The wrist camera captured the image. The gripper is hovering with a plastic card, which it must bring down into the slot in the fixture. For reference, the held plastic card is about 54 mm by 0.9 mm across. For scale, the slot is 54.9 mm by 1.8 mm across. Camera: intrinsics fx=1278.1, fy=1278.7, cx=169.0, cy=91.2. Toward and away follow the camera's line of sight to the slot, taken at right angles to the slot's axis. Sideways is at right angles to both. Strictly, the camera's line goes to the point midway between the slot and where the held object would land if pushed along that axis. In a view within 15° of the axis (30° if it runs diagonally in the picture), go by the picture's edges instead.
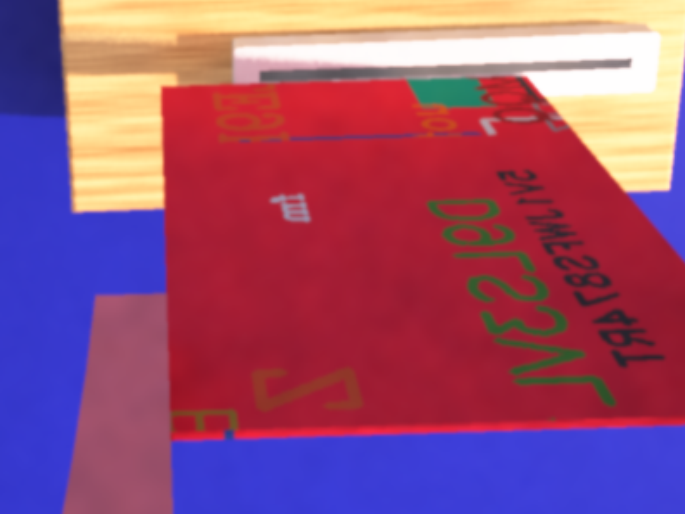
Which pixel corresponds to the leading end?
(343, 83)
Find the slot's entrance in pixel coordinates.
(446, 70)
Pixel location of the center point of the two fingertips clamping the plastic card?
(455, 344)
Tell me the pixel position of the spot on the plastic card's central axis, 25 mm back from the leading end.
(371, 148)
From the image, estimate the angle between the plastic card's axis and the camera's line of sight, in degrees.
21°
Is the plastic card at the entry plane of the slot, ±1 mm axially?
yes
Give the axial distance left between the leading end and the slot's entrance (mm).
0.1 mm
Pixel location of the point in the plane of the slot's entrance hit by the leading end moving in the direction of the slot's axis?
(343, 82)
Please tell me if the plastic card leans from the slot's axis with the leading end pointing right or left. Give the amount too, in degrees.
0°
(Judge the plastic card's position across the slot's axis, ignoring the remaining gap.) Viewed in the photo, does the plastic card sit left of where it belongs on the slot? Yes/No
Yes
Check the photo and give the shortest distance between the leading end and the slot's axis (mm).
15.1 mm
